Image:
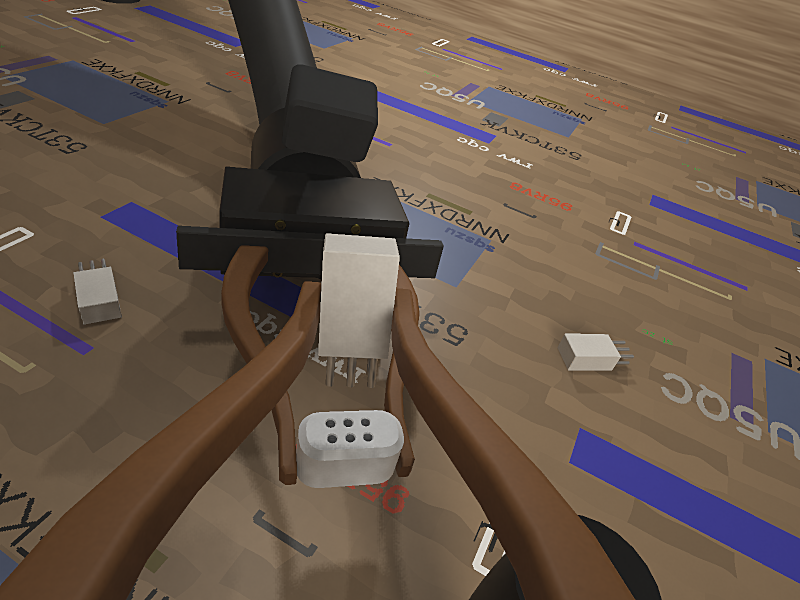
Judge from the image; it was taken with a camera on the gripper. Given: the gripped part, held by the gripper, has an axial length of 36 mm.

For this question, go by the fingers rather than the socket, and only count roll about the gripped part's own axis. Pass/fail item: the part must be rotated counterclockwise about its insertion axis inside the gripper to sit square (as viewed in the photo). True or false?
False
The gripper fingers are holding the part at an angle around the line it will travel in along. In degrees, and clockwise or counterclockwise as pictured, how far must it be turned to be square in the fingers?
3 degrees, clockwise
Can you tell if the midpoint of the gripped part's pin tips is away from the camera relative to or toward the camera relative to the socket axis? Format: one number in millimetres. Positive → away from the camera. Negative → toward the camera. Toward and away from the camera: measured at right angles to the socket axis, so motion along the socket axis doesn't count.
-2
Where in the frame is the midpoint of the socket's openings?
[349, 429]
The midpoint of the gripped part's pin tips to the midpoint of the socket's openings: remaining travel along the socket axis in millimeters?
24 mm
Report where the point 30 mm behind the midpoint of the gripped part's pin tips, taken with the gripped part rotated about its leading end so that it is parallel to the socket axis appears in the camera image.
[369, 288]
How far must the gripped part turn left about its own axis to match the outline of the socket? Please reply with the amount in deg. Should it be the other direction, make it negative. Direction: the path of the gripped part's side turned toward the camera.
-8
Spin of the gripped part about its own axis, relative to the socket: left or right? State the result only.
Left
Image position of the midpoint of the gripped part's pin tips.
[350, 379]
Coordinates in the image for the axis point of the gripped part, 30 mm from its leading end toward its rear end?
[359, 269]
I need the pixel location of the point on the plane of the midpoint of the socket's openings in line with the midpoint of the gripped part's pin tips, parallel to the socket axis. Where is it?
[338, 435]
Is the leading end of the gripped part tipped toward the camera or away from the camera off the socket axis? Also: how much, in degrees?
Toward, 14°
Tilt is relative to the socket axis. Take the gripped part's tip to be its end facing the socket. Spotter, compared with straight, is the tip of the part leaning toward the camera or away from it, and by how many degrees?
Toward the camera, 14°
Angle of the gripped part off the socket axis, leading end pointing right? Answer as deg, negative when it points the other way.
+6
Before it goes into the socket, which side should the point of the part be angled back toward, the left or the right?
It should be angled back toward the left.
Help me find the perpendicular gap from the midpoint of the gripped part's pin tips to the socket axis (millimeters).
4 mm
